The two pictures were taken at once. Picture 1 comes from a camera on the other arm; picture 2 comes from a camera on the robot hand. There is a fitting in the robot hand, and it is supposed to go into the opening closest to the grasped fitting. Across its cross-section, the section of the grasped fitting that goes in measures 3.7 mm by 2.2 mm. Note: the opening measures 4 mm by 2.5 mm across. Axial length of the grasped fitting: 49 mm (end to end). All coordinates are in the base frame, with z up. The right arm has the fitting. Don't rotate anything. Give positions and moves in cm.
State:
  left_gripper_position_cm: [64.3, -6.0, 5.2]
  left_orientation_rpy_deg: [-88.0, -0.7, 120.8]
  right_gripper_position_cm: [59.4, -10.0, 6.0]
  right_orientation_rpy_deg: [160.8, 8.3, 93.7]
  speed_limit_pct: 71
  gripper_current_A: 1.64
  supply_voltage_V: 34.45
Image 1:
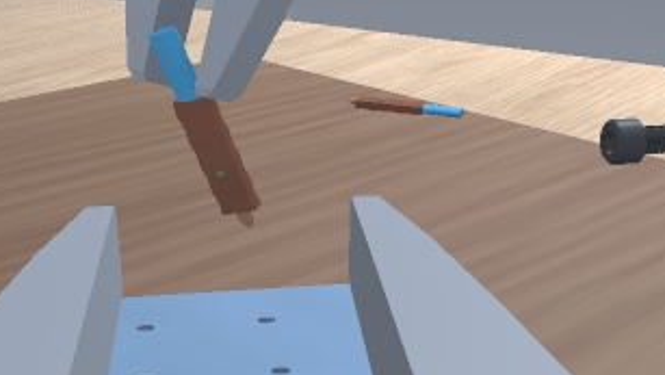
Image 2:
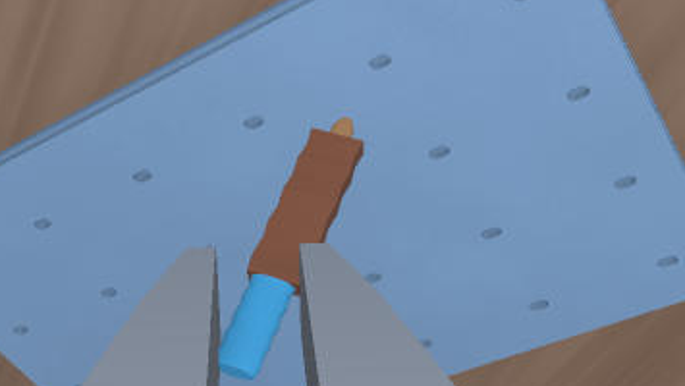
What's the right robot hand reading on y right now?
-10.0
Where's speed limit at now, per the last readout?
71%
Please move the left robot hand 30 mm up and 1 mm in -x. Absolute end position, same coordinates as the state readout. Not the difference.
[64.2, -6.0, 8.2]
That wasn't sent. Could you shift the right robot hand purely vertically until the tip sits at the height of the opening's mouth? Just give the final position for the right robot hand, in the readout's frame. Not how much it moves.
[59.4, -10.0, 3.9]
